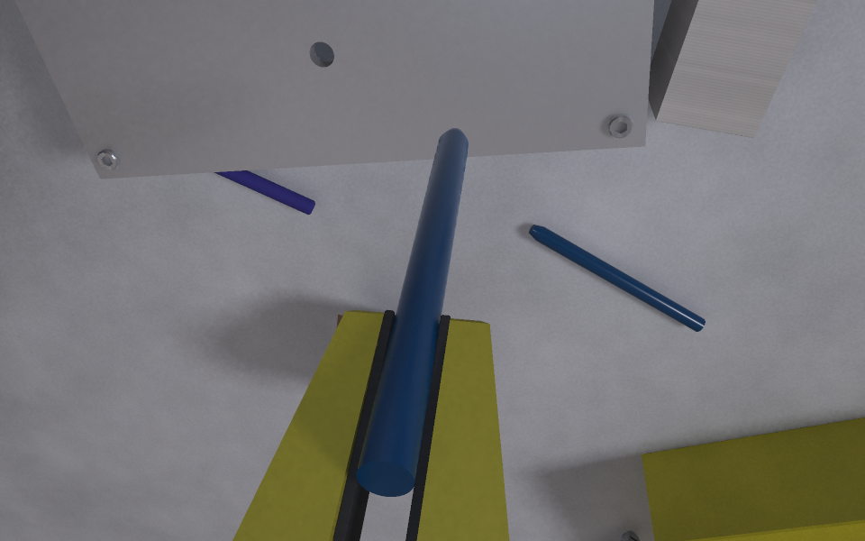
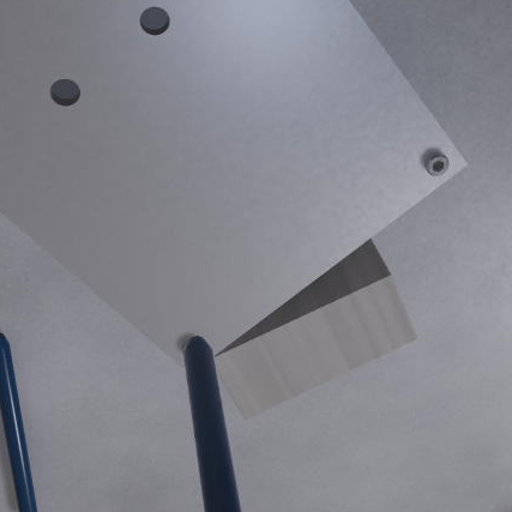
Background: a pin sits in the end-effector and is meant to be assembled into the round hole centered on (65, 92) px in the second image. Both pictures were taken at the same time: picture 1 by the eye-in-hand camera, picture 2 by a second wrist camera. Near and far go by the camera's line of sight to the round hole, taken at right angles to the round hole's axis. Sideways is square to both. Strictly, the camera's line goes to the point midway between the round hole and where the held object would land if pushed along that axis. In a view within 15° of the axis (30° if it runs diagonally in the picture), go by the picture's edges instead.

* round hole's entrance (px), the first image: (321, 54)
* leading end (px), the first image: (455, 136)
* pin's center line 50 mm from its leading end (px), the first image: (406, 374)
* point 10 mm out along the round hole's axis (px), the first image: (308, 70)
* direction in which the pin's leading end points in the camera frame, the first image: [0.11, -0.60, 0.79]
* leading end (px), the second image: (196, 343)
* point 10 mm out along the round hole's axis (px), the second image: (63, 112)
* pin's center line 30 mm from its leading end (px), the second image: (219, 489)
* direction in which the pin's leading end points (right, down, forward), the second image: [-0.23, -0.45, 0.86]
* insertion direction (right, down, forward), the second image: [-0.24, -0.42, 0.87]
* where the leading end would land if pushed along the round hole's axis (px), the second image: (173, 213)
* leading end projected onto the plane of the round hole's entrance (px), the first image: (477, 49)
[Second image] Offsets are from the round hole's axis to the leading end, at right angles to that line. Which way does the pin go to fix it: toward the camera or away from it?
Toward the camera, 27.9 mm.
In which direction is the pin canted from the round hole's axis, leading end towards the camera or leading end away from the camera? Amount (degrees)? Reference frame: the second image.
towards, 1.6°
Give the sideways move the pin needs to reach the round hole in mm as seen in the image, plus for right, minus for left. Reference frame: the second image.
-18.9 mm
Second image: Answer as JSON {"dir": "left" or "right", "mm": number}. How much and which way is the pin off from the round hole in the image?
{"dir": "right", "mm": 18.9}
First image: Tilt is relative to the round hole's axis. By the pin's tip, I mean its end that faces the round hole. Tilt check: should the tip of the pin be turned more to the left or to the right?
right
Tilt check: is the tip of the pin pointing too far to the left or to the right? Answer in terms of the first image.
left
